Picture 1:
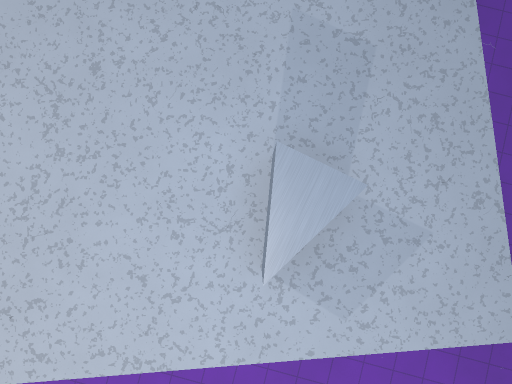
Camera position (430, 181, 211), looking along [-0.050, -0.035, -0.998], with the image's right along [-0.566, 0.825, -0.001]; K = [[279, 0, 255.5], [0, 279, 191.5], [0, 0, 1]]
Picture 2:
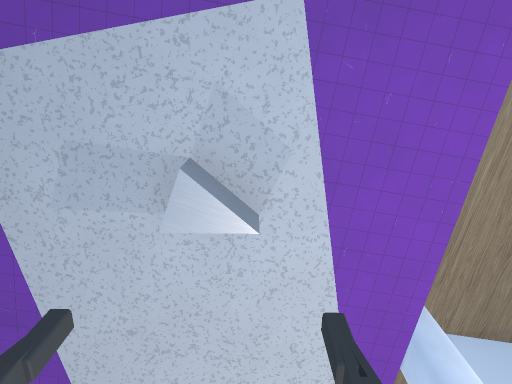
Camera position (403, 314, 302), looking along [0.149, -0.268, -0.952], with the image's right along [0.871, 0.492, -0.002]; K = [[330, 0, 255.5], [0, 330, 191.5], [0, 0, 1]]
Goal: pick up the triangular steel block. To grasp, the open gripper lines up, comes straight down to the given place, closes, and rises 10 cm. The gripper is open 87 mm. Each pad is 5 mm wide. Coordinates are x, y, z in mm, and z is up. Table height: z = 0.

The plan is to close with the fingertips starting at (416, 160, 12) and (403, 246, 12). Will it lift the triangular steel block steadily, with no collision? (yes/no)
yes
